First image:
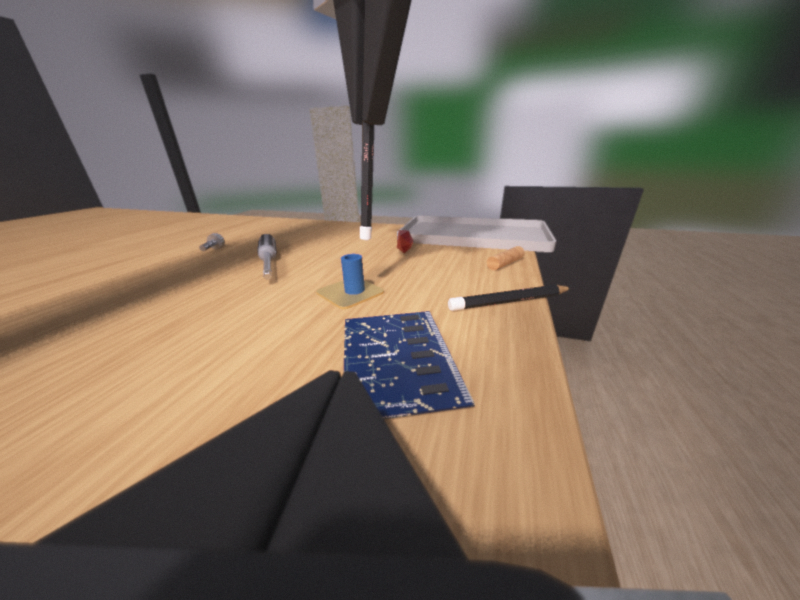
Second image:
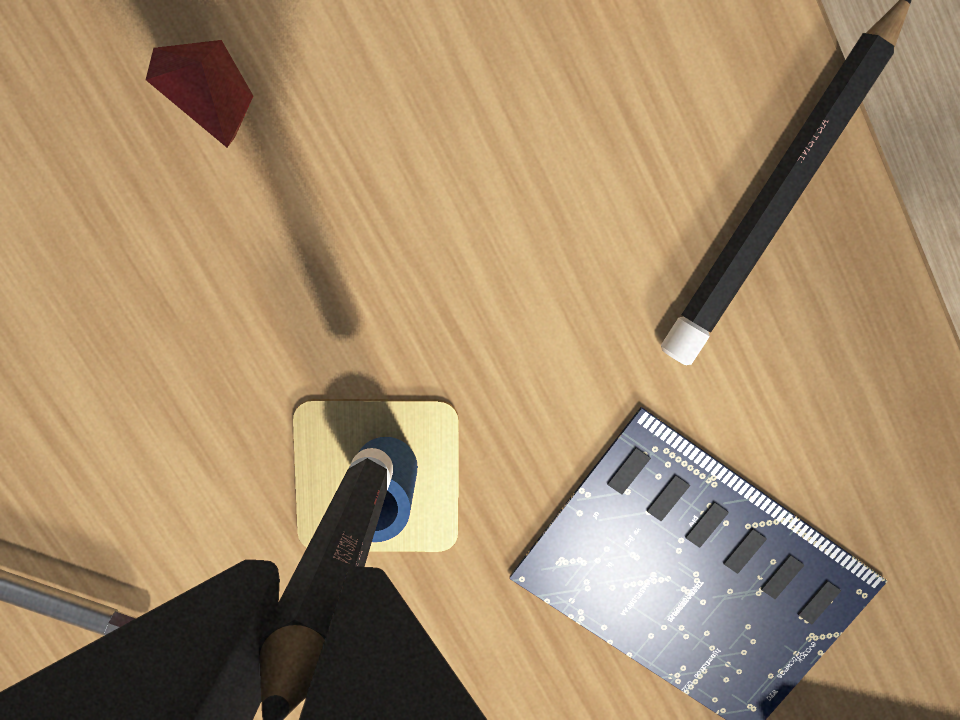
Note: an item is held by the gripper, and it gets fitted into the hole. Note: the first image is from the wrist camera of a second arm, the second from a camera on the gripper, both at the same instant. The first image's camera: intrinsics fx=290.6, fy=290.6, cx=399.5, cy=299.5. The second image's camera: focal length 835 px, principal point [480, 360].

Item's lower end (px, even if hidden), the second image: [372, 467]
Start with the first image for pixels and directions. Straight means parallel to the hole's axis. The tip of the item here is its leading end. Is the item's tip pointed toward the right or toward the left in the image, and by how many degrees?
Toward the left, 6°
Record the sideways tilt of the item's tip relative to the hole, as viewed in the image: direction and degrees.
Left, 6°
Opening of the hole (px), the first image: [351, 257]
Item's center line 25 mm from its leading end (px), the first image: [366, 207]
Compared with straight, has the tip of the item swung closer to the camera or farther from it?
closer
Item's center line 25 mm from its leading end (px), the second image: [360, 498]
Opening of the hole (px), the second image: [374, 508]
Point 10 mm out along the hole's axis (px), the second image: [369, 525]
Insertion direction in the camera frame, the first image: [0.02, 0.89, 0.47]
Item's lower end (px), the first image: [365, 239]
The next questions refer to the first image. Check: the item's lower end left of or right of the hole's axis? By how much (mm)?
12.9 mm right
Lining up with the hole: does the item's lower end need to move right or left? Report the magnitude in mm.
12.9 mm left
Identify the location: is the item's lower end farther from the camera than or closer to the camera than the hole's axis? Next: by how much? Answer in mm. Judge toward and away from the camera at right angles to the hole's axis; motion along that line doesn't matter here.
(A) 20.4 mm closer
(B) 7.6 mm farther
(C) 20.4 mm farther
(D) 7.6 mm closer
B
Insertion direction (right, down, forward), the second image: [-0.01, -0.22, 0.98]
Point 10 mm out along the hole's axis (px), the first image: [350, 245]
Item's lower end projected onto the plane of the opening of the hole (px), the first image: [366, 253]
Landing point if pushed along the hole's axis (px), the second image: [378, 450]
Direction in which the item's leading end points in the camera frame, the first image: [-0.07, 0.91, 0.41]
